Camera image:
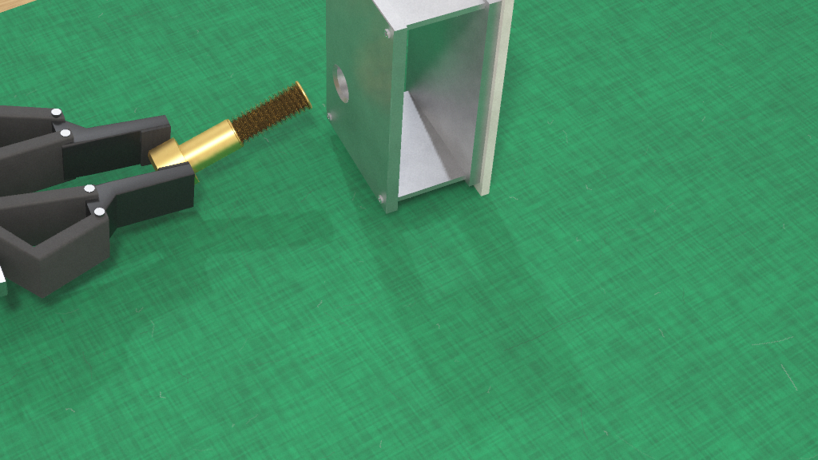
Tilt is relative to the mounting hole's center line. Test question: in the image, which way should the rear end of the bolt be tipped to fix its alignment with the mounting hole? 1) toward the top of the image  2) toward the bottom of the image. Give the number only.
1
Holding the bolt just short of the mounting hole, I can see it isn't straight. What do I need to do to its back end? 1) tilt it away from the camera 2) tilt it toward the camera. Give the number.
2
